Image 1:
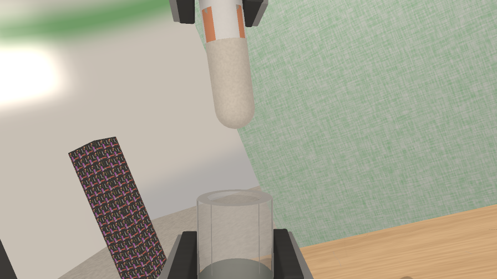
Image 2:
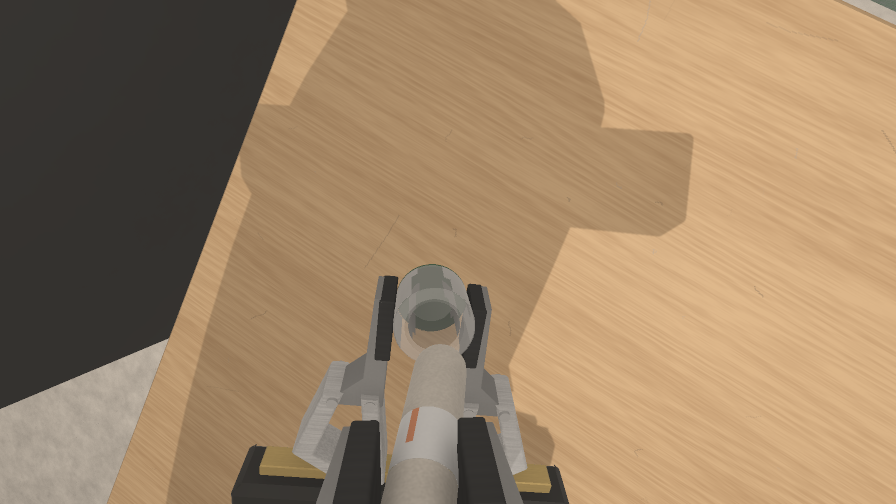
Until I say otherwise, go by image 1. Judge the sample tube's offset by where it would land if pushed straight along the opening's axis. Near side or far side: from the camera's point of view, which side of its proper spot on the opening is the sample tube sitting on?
Far side
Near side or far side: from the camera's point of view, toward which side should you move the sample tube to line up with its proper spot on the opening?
Near side
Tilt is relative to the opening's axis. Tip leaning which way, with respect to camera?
Away from the camera.
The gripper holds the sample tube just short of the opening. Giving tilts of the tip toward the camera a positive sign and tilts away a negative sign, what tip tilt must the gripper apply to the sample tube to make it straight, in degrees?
+9°
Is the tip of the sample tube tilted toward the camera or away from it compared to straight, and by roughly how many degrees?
Away from the camera, 9°
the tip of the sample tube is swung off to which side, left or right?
right
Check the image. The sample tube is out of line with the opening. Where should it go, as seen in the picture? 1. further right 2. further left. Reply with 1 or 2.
2
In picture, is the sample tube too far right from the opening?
Yes
